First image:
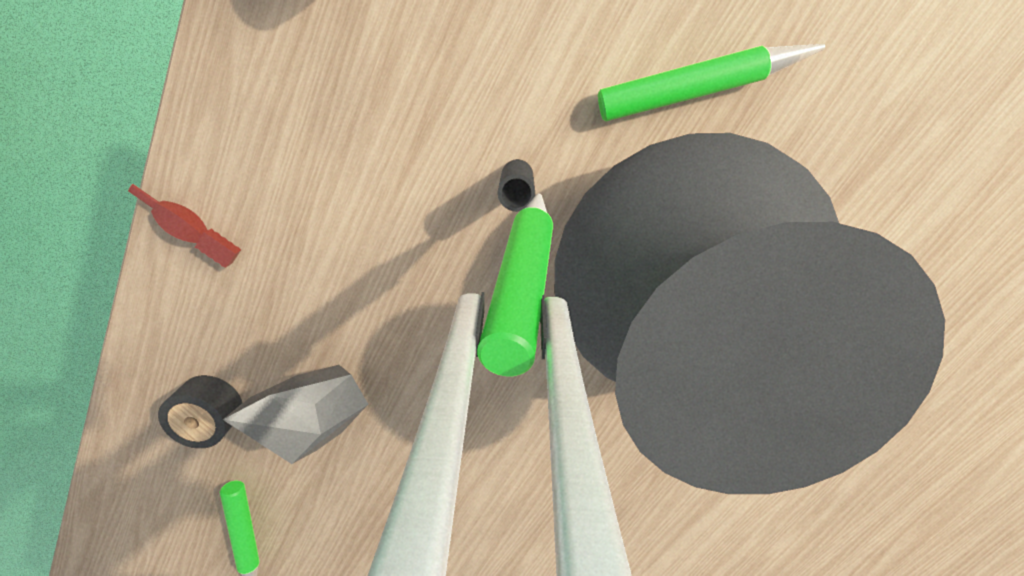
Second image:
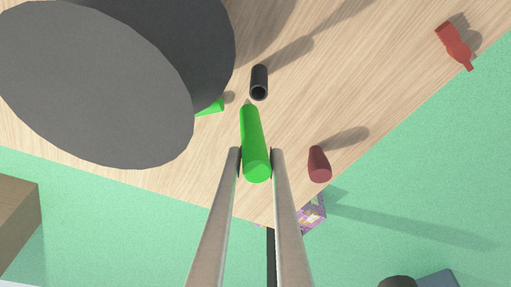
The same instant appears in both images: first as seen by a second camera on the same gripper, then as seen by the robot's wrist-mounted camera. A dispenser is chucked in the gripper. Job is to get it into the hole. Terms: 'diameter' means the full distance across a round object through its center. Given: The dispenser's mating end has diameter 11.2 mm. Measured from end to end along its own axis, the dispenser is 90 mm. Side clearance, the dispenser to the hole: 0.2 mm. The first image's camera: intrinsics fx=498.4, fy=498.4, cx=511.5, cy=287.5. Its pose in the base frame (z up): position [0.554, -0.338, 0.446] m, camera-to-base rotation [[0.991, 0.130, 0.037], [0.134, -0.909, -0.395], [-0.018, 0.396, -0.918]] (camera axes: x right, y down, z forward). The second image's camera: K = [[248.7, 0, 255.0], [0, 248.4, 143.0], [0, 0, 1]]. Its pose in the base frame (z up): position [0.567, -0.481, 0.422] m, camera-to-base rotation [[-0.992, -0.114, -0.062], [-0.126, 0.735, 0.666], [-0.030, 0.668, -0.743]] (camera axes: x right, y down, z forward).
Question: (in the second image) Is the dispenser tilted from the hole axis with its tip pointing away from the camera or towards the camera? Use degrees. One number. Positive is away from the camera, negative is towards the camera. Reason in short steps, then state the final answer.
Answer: Tip at (247, 99)
50 mm back along its center line: (251, 130)
If it were straight, that would be at (242, 143)
The difference has a component of 12.2 px towards the camera
At about 1.27 px/mm, that's 12.2 / 1.27 = 9.6 mm
Its rear end leans asin(9.6 / 50) = 11° that way, so its tip points away from the camera
Answer: 11
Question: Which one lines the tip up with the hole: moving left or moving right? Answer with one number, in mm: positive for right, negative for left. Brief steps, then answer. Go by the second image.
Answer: Tip at (247, 99), hole at (258, 93)
Gap along the axis ≈ 8.5 mm
Pushed straight in, it lands at (247, 93)
Its miss has a component of 10.8 px left
Scale that way ≈ 1.28 px/mm
Offset = 10.8 / 1.28 = 8.4 mm
Answer: 8.4
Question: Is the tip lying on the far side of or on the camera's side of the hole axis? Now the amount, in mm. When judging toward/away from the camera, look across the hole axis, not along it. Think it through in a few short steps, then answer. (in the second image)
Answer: The second image: tip at (247, 99), hole at (258, 93)
The first image: tip at (538, 196), hole at (516, 193)
Let g be the gap along the axis, d the offset away from the second image's camera, and s the offset to the right in the second image
s ≈ -8.4 mm
In the second image it looks 5.2 mm out along the axis: 0.51 g + 0.86 d + 0.04 s = 5.2
In the first image it looks 0.8 mm out along the axis: 0.22 g - 0.98 d - 0.04 s = 0.8
Solving: g = 8.5 mm, d = 1.4 mm
Answer: 1.4 mm to the far side
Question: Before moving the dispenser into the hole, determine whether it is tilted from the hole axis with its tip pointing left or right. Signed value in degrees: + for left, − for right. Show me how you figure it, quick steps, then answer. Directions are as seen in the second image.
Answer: Tip at (247, 99)
50 mm back along its center line: (251, 130)
If it were straight, that would be at (242, 143)
The difference has a component of 8.0 px right
At about 1.68 px/mm, that's 8.0 / 1.68 = 4.8 mm
Its rear end leans asin(4.8 / 50) = 6° that way, so its tip points left
Answer: 6
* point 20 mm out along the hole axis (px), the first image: (515, 205)
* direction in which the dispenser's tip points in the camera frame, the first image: [0.13, -0.56, 0.82]
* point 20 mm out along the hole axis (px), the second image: (257, 107)
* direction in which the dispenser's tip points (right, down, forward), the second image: [-0.08, -0.52, 0.85]
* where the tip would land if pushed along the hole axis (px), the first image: (538, 191)
